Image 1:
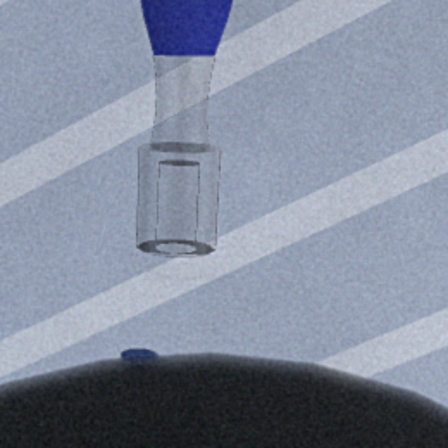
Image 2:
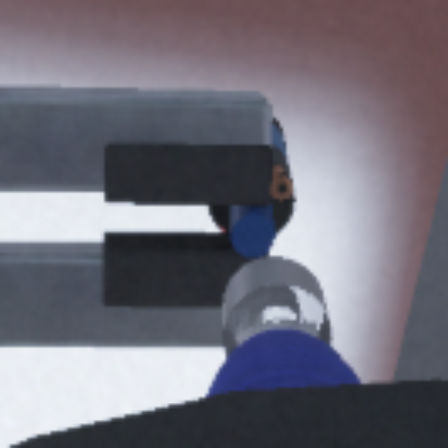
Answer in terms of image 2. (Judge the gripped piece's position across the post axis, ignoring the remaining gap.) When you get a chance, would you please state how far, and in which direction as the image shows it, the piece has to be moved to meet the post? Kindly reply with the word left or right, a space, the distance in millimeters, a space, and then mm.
left 2.2 mm
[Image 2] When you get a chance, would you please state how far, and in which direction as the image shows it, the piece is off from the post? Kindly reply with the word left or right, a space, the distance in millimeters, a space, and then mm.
right 2.2 mm
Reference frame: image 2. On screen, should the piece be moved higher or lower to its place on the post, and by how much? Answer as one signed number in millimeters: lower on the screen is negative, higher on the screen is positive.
+4.9 mm
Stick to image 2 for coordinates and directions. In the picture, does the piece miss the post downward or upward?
It misses downward in the picture.
